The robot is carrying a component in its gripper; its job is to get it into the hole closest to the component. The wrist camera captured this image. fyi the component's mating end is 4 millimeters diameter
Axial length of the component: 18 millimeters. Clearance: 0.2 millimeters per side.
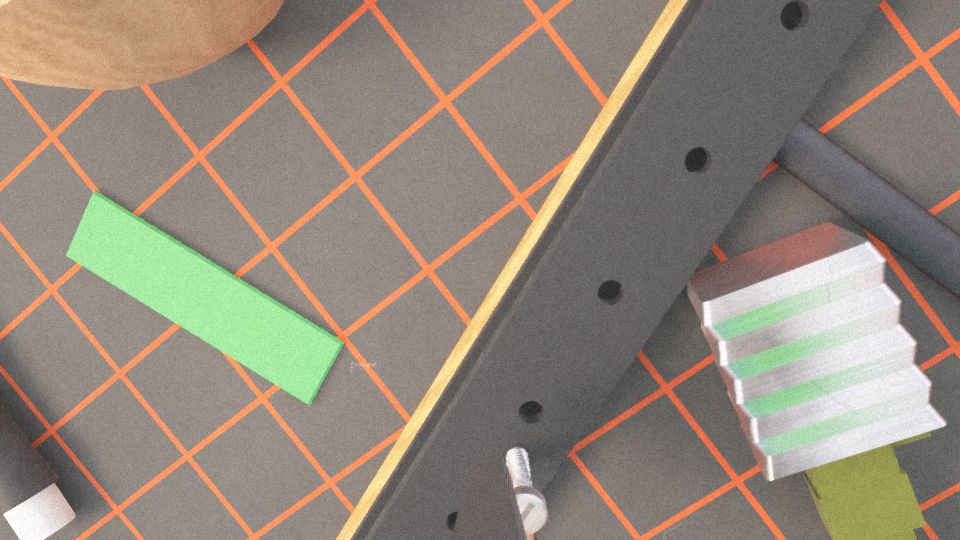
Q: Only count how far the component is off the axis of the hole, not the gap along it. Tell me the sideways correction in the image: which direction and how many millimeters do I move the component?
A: Right, 4 mm
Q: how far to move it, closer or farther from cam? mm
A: closer, 8 mm
